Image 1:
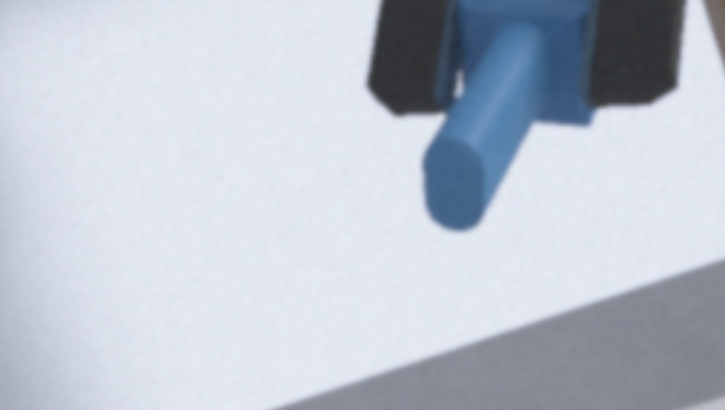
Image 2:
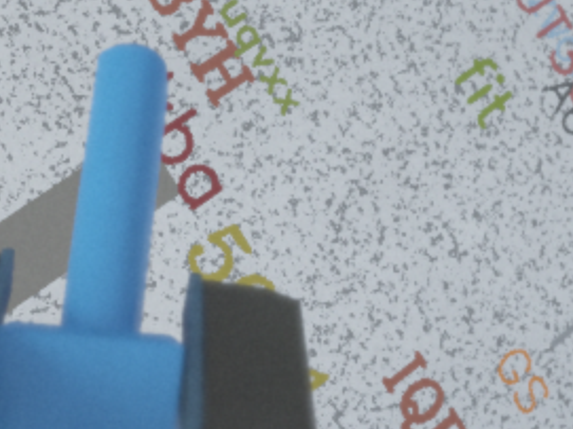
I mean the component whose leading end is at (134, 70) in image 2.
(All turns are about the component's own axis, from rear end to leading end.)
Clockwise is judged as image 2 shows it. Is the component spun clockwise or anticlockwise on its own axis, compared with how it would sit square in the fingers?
anticlockwise
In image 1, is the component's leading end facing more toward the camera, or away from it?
toward
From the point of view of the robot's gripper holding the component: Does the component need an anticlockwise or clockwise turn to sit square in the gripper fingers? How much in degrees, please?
7.9° clockwise
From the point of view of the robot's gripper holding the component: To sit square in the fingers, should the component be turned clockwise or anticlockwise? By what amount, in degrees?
7.9° clockwise
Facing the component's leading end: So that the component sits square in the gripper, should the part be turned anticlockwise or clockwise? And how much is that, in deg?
7.9° anticlockwise
